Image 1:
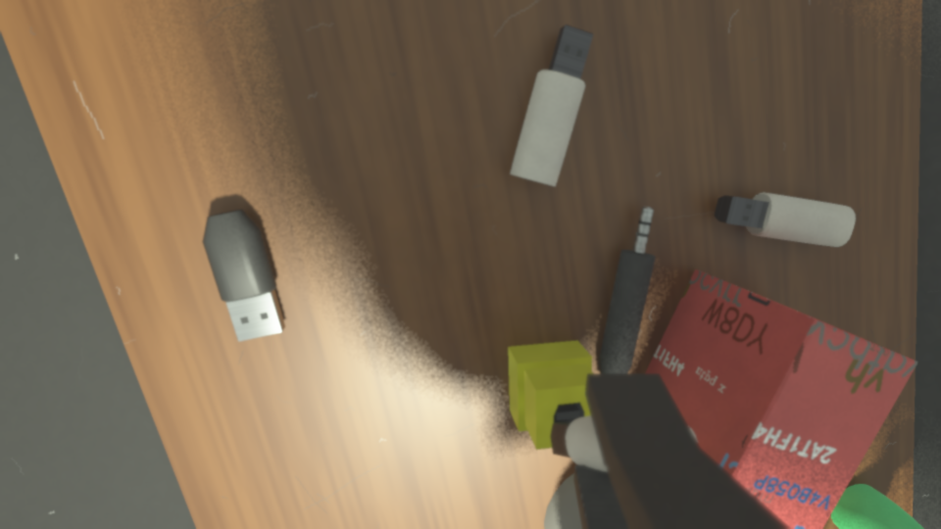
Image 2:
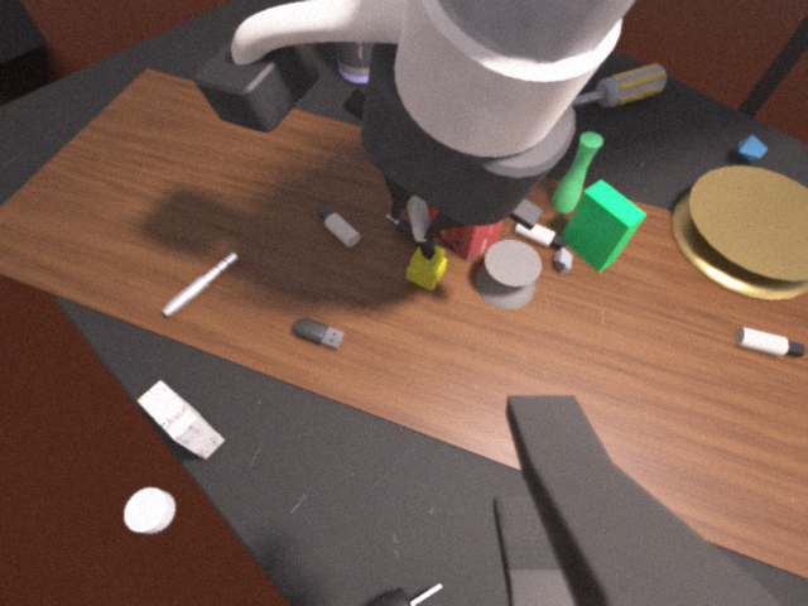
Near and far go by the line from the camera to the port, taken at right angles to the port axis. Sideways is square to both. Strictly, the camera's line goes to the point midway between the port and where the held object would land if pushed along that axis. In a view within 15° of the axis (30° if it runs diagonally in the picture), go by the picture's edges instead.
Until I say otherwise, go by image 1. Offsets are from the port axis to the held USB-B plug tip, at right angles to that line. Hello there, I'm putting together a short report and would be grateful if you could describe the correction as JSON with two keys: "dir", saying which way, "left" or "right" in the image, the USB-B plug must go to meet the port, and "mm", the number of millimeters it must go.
{"dir": "right", "mm": 3.8}

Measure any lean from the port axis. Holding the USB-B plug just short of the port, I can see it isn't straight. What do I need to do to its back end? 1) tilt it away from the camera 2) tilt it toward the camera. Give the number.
1

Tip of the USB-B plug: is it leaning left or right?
Left.
